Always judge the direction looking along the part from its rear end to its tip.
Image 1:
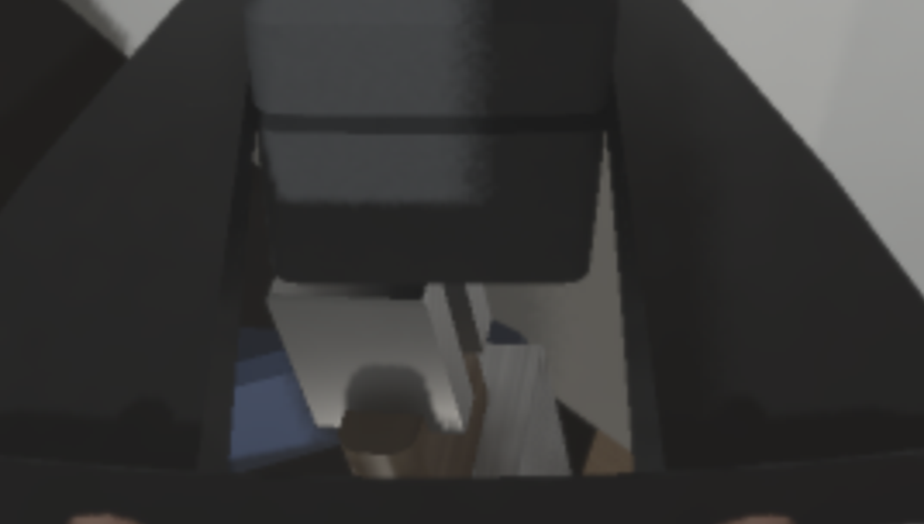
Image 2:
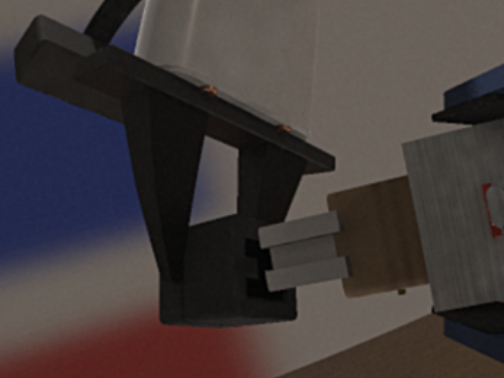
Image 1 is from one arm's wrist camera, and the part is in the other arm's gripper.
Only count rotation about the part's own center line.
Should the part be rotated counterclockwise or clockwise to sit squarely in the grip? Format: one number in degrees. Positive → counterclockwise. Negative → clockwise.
2.6
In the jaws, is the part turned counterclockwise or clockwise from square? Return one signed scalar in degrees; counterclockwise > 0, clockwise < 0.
-2.6
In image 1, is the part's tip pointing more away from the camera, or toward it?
Toward
